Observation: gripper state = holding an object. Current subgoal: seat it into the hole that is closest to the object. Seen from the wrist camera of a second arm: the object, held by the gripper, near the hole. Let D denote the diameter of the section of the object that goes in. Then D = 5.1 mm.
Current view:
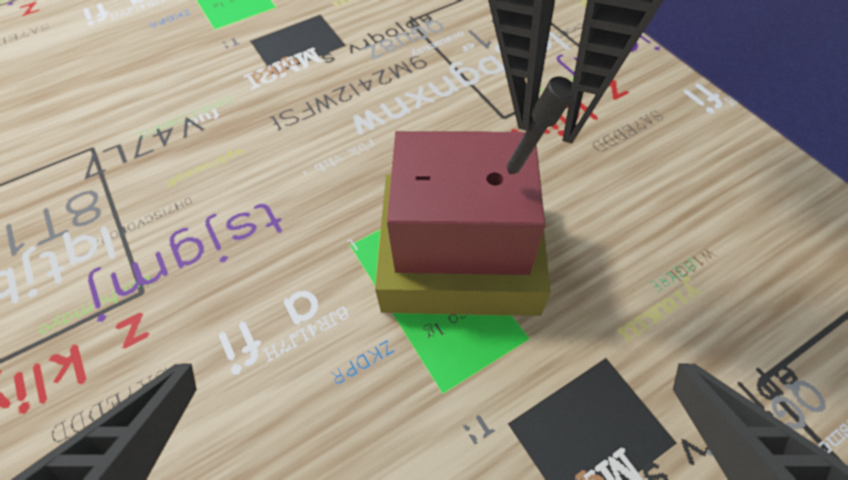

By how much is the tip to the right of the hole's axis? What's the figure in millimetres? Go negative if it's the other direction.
5.1
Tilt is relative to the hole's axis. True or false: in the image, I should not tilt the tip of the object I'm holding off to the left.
True
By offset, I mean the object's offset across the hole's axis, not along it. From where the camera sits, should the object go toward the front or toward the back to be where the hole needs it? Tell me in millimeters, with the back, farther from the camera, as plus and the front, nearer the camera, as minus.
+2.2 mm
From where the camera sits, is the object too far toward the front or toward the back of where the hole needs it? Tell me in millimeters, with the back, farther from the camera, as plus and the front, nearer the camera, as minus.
-2.2 mm
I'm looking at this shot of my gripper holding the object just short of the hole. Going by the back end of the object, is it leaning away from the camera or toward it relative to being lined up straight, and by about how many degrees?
Toward the camera, 5°
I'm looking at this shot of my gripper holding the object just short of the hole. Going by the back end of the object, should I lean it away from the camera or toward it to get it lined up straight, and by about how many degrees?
Away from the camera, 5°
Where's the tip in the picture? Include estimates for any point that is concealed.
(510, 172)
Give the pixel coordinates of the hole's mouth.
(494, 178)
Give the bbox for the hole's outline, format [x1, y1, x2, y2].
[486, 172, 503, 185]
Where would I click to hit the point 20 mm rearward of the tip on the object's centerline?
(531, 137)
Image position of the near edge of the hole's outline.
(493, 185)
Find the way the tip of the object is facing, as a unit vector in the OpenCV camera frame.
[-0.17, 0.42, 0.89]
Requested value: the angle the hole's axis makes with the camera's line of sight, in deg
39
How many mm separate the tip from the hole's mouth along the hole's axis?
7.5 mm
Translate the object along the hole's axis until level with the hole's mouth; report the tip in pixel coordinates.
(508, 185)
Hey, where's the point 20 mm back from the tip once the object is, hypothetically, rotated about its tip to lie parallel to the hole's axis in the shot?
(518, 130)
